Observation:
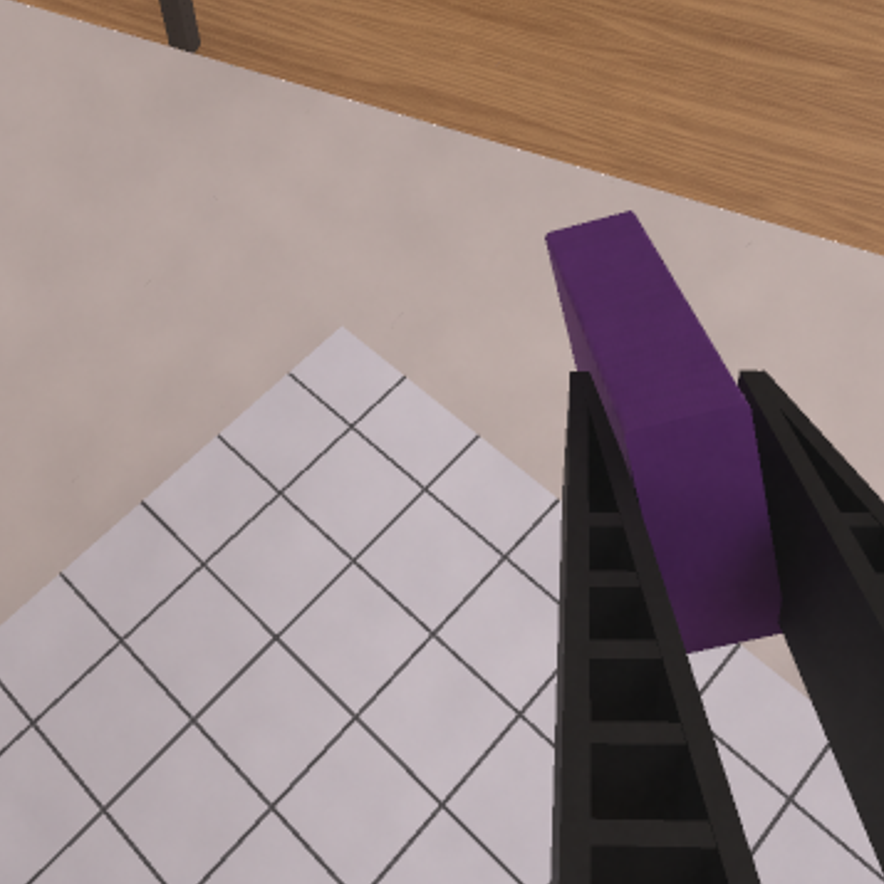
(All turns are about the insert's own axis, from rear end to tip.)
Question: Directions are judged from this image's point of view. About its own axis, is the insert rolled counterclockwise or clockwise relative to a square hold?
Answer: counterclockwise
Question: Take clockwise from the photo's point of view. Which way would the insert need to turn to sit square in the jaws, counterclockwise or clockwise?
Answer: clockwise
